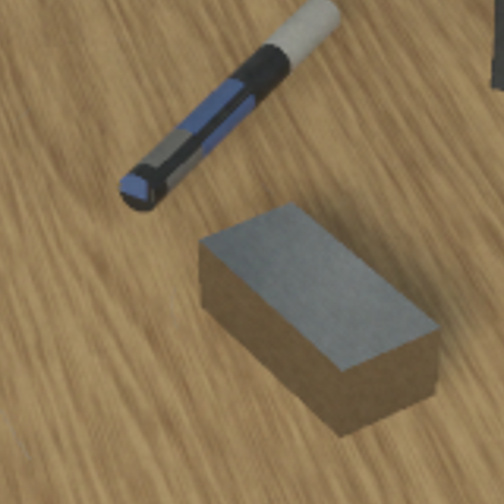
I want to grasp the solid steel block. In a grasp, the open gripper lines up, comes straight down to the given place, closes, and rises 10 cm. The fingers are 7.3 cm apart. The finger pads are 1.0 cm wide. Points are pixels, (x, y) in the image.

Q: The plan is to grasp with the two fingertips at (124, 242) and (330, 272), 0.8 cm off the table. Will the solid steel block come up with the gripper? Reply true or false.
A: false
